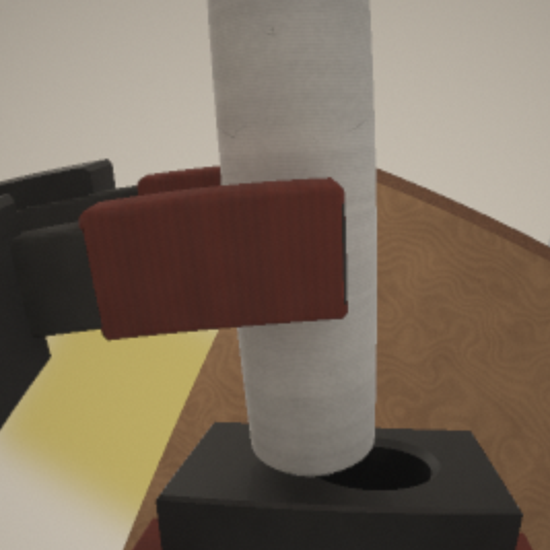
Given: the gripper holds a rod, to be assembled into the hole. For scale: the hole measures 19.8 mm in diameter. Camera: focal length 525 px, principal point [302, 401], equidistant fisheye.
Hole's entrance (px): [372, 460]
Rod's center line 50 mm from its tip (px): [294, 110]
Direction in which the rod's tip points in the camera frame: [0.05, 0.85, 0.52]
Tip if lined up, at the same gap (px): [373, 443]
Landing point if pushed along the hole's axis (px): [312, 461]
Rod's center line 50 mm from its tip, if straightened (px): [317, 121]
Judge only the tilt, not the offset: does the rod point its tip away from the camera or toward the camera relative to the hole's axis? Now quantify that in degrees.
Away, 15 deg
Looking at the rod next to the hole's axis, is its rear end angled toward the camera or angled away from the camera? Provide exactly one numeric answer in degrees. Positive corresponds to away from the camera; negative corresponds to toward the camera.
-15
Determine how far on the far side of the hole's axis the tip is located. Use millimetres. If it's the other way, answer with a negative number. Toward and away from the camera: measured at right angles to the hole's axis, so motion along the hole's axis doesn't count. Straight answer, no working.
-1
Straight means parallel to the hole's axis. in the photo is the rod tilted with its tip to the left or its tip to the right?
right
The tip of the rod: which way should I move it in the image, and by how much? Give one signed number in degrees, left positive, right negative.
2°
